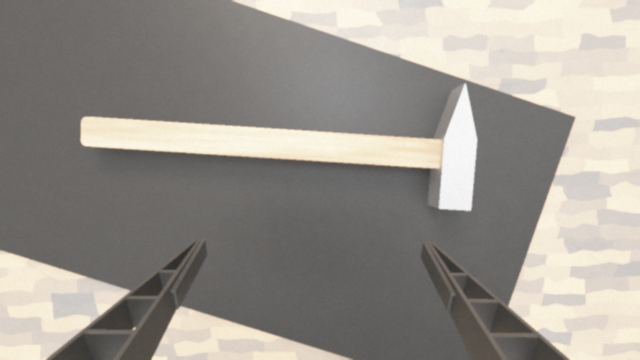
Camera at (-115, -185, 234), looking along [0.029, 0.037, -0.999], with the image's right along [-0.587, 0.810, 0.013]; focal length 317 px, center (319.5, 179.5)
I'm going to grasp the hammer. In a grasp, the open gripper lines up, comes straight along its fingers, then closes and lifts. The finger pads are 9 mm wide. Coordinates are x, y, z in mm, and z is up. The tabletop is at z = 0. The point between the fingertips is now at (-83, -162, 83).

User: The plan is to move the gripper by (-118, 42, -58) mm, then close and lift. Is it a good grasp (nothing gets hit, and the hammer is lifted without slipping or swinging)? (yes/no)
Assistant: no

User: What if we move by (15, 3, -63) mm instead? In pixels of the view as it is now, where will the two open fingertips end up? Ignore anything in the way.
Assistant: (230, 243) and (382, 245)

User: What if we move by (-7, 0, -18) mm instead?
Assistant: (225, 227) and (417, 230)
